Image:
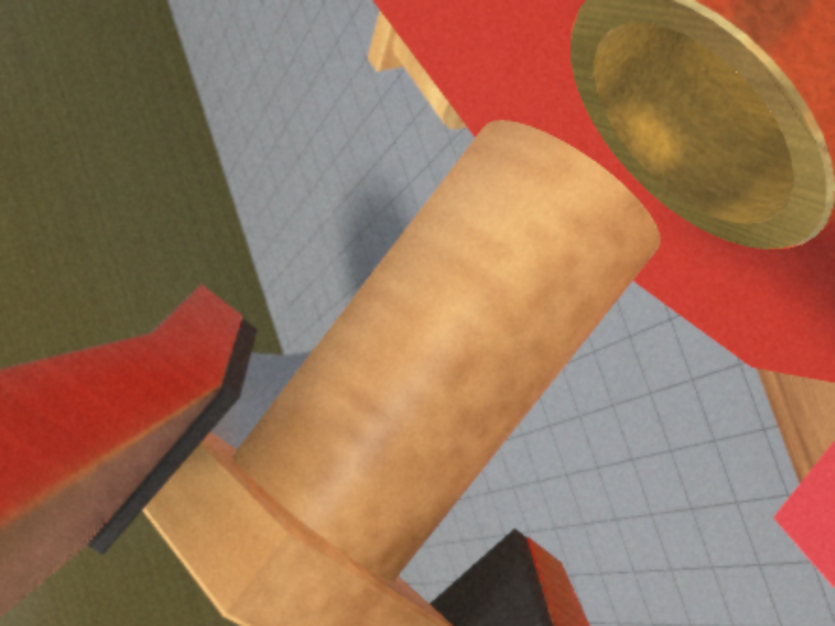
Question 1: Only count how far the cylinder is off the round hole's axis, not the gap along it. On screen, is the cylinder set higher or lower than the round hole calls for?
higher
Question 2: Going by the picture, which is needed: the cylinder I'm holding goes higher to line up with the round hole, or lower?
lower
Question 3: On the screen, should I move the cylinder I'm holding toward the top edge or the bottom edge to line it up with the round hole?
bottom
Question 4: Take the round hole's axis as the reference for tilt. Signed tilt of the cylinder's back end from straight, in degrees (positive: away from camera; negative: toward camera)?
+3°
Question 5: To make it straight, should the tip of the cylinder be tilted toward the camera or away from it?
The tip should be tilted 3° away from the camera.
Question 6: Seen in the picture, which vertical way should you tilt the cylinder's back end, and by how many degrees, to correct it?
Up, 11°
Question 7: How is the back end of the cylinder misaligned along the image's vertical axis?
Tilted down
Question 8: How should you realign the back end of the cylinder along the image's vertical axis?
Tilt it up
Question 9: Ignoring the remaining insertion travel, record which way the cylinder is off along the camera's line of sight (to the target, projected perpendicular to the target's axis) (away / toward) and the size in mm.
Away, 1.7 mm
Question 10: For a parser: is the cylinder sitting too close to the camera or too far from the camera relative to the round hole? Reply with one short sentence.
It is too far from the camera.
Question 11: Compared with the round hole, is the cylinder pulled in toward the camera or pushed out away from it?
Pushed out
